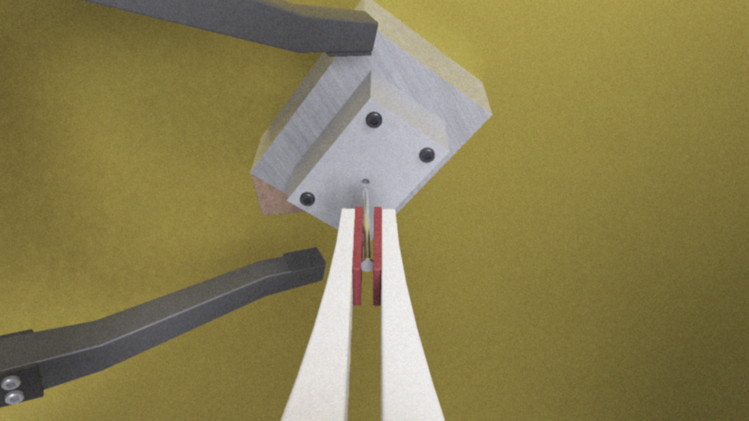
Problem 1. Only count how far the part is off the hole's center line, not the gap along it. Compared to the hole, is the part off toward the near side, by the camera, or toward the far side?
Toward the near side, 12.0 mm.
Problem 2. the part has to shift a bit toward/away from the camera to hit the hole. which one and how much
away, 12.0 mm
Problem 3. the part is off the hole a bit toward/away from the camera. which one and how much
toward, 12.0 mm
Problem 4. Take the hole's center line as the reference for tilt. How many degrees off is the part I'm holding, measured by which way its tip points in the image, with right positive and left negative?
-2°
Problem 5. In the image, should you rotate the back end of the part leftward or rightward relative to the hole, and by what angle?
Leftward, 2°
